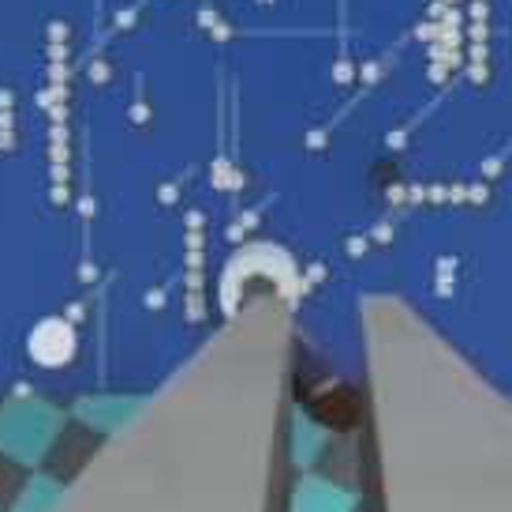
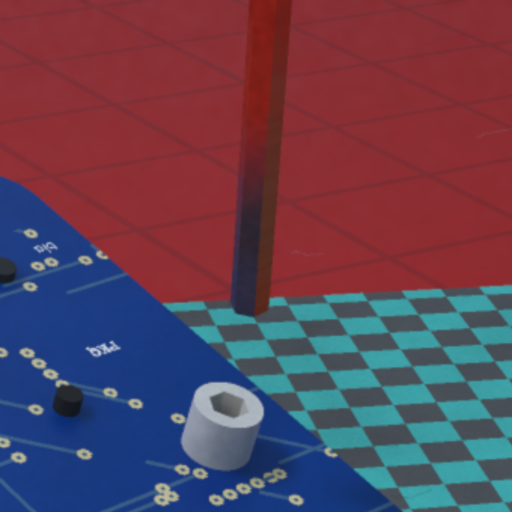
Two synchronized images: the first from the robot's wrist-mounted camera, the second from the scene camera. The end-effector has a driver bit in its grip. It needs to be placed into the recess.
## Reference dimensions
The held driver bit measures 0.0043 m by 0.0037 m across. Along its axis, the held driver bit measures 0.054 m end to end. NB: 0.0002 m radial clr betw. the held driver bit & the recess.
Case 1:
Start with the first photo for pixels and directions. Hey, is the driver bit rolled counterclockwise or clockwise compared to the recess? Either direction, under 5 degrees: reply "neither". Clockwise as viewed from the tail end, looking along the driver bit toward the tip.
neither

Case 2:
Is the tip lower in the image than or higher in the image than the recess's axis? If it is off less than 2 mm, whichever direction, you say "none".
none

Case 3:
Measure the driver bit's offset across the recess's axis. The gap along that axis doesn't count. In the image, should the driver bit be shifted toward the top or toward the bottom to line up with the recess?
Toward the bottom

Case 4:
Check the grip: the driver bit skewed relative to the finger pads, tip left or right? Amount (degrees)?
Left, 8.2 degrees

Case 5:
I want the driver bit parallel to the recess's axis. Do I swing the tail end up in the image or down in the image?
Down

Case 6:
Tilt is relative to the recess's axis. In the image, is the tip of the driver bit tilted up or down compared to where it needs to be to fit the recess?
down
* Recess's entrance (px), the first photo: (258,293)
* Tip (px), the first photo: (254,312)
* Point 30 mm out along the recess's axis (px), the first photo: (248,374)
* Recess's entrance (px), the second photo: (229,404)
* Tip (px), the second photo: (249,307)
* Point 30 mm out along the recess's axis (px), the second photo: (298,178)
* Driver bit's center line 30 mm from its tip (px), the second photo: (266,54)
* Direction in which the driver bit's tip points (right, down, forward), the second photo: [-0.07, 0.76, 0.64]
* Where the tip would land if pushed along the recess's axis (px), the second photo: (218,408)
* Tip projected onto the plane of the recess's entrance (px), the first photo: (258,278)
